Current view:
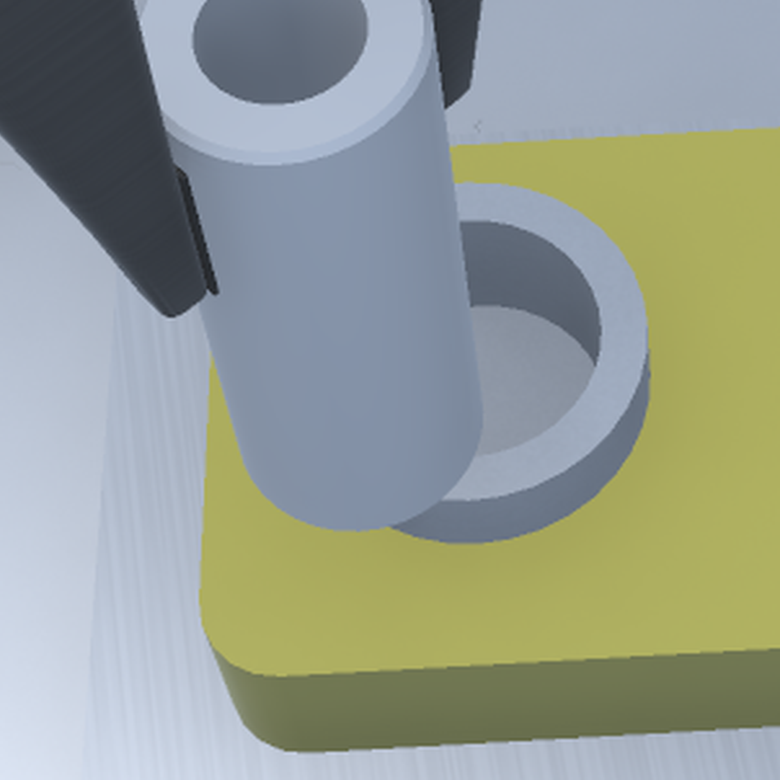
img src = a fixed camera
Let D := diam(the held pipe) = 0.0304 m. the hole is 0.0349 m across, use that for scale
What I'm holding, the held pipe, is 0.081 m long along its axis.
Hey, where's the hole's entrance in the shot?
(467, 335)

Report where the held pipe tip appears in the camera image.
(360, 418)

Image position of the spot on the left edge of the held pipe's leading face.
(238, 443)

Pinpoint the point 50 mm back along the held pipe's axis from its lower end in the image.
(315, 201)

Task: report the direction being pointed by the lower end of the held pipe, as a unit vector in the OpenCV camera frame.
[0.02, 0.59, 0.81]

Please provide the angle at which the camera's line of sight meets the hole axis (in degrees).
29 deg

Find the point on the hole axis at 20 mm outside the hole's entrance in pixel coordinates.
(454, 257)

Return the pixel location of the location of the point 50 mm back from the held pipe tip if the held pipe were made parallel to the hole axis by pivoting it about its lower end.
(309, 206)

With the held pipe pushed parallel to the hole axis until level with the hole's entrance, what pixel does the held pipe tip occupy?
(369, 456)

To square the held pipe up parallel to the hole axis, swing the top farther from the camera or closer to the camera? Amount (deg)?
Closer, 1 deg

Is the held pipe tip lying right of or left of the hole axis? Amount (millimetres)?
Left, 15.3 mm

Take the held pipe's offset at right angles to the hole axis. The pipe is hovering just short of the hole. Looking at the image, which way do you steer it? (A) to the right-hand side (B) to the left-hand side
A

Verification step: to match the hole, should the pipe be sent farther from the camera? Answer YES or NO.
YES

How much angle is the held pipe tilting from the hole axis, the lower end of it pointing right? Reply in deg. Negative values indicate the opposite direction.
-1
